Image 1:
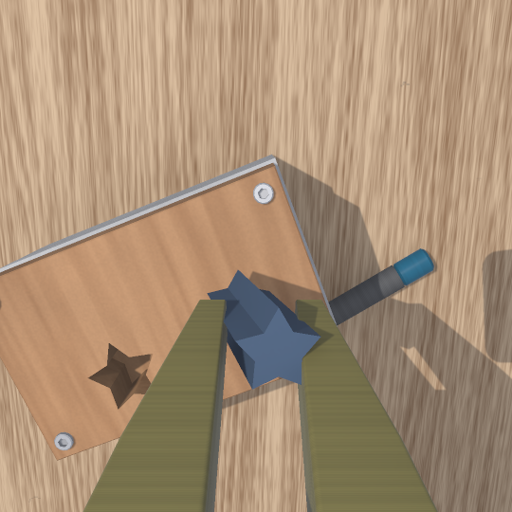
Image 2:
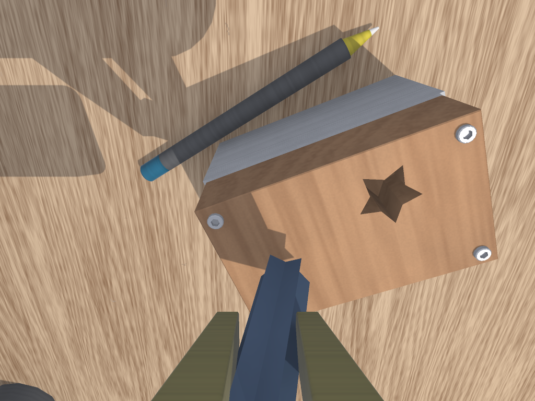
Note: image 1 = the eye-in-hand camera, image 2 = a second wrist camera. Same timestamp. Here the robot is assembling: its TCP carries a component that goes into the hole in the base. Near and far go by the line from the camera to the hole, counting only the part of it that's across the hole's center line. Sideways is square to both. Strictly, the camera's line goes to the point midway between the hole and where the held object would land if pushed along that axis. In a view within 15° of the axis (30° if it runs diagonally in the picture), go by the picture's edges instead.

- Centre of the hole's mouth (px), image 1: (125, 376)
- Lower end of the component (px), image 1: (238, 302)
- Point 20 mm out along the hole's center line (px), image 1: (109, 403)
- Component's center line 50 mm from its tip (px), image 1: (278, 352)
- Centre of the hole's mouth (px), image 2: (388, 195)
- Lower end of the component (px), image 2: (285, 273)
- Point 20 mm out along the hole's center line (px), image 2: (411, 226)
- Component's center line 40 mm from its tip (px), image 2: (261, 384)
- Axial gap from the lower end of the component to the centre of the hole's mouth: 8.9 mm
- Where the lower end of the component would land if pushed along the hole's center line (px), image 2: (284, 257)
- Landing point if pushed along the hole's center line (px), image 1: (239, 294)
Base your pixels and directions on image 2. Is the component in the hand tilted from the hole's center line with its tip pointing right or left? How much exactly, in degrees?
Right, 11°
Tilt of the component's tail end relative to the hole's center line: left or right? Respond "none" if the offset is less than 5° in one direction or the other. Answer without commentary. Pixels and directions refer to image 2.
Left
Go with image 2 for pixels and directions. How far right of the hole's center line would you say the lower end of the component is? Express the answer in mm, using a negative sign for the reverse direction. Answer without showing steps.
-40.4
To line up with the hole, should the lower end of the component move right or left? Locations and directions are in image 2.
Right
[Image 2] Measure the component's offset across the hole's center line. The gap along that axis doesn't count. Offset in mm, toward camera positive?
-11.2 mm
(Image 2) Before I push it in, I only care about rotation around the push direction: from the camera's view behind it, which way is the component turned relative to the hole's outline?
Clockwise
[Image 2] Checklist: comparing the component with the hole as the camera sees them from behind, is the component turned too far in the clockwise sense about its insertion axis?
Yes
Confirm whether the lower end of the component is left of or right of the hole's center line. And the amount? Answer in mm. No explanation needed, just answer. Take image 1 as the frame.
Right, 21.6 mm
